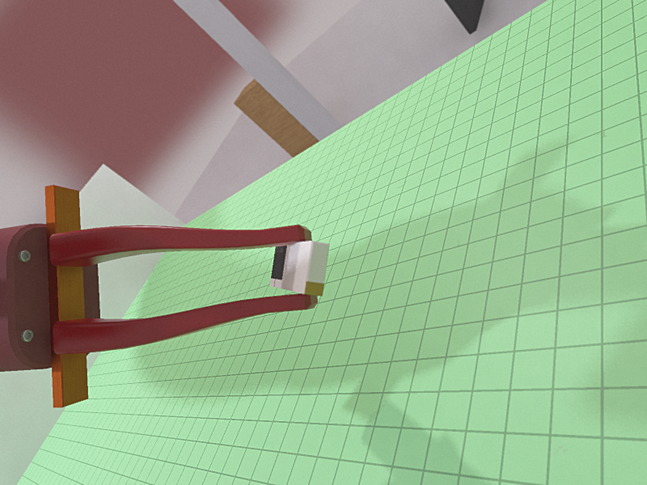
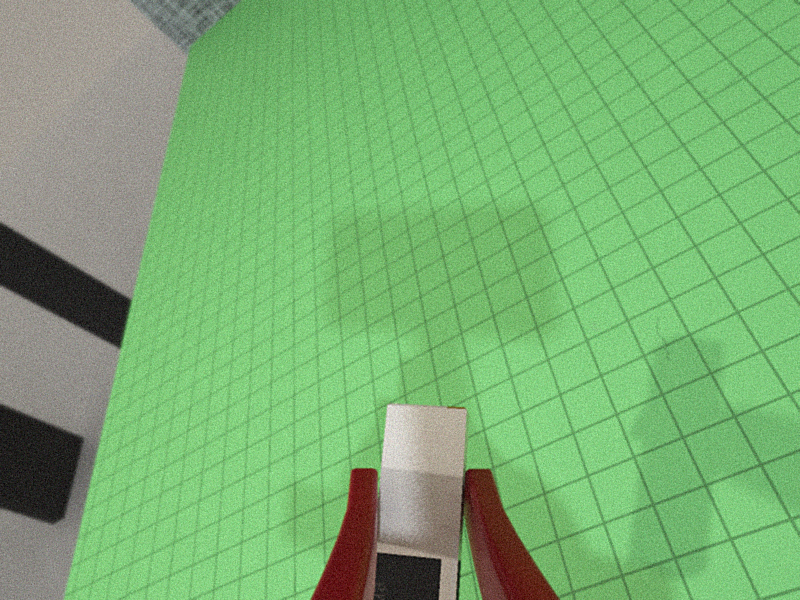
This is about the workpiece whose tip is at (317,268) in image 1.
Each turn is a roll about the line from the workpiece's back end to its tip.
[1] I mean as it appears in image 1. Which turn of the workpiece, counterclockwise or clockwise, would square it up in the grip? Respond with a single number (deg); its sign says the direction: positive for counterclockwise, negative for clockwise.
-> +12
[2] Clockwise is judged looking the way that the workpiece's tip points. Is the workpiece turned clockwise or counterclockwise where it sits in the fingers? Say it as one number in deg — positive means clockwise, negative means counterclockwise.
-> -12
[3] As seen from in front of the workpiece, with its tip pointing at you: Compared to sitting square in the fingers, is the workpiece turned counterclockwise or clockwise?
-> clockwise
